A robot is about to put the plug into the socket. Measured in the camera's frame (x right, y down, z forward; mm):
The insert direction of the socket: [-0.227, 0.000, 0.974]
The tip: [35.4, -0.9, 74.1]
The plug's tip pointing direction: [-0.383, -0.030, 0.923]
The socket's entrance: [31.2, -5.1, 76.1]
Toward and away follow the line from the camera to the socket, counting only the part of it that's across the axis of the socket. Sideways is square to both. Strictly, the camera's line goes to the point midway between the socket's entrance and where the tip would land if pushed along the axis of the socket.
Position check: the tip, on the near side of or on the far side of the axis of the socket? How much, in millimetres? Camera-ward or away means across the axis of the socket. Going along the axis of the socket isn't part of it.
far side, 3 mm

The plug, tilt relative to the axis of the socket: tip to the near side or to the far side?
near side

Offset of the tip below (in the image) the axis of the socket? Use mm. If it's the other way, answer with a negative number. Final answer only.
4

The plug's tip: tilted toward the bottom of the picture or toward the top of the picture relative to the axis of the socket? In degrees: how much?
up, 2 degrees
